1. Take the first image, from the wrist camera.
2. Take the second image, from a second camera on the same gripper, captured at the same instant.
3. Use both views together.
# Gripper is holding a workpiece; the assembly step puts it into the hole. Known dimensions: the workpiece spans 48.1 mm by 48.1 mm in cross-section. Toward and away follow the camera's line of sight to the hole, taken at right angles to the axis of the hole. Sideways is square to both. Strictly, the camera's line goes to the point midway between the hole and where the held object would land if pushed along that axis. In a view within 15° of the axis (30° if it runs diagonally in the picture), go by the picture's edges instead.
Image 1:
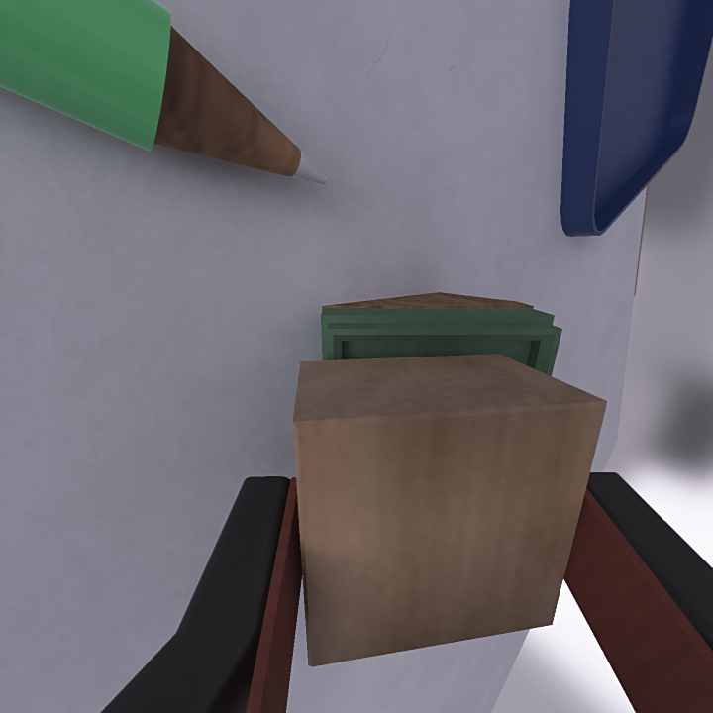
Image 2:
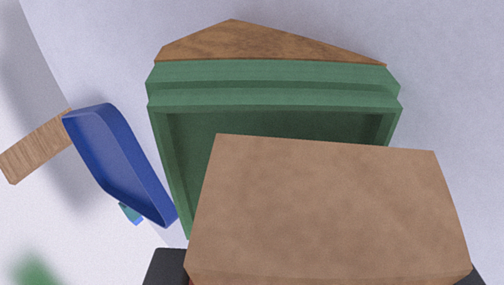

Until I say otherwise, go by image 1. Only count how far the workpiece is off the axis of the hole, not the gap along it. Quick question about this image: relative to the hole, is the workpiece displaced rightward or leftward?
It's displaced leftward.

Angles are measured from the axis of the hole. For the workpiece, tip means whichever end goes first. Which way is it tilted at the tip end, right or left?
left

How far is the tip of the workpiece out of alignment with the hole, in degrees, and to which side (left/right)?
7 degrees, left

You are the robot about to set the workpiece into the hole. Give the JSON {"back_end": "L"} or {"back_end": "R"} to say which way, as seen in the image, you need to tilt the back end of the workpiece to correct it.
{"back_end": "L"}
